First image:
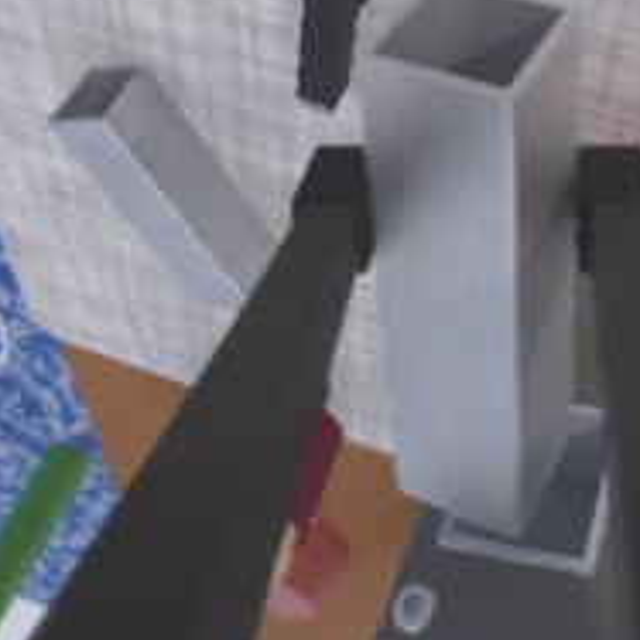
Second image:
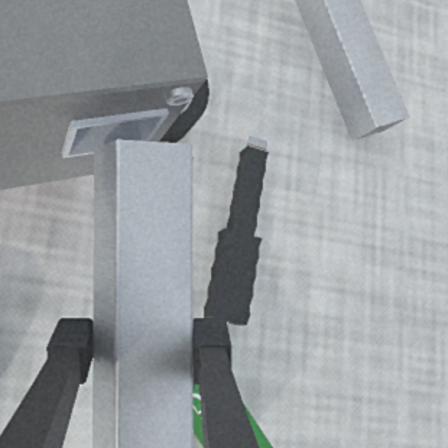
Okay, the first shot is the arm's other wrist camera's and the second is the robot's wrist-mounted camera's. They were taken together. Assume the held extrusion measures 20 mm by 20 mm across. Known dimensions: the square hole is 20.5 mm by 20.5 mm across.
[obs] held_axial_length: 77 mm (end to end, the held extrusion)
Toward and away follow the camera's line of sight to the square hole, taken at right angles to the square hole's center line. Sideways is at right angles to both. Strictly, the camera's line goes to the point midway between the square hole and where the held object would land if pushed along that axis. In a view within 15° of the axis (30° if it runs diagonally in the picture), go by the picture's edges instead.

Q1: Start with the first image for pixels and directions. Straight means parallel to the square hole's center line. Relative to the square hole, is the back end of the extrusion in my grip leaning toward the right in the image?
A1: Yes
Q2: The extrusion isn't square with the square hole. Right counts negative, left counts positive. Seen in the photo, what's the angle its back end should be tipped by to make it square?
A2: 15°
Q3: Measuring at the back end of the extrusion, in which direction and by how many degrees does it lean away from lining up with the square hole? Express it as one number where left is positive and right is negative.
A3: -15°
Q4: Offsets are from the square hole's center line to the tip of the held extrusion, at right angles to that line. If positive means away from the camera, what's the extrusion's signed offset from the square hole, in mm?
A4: +4.4 mm
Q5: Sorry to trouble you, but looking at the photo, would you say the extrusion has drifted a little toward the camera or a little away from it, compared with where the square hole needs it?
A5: away
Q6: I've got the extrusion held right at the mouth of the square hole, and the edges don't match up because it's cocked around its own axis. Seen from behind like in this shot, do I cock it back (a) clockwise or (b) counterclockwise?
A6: b
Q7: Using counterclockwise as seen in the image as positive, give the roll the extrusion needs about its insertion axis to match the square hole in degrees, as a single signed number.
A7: 6
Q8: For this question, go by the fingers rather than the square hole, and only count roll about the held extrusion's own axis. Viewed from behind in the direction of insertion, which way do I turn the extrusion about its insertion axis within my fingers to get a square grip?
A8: Anticlockwise
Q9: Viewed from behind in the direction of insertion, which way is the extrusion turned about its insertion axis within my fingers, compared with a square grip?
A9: Clockwise
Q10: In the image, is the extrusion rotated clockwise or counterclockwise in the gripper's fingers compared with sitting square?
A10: clockwise
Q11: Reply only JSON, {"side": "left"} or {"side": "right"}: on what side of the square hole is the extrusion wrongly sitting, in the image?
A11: {"side": "left"}
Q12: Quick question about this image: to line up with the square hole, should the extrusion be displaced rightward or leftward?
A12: It should be displaced rightward.
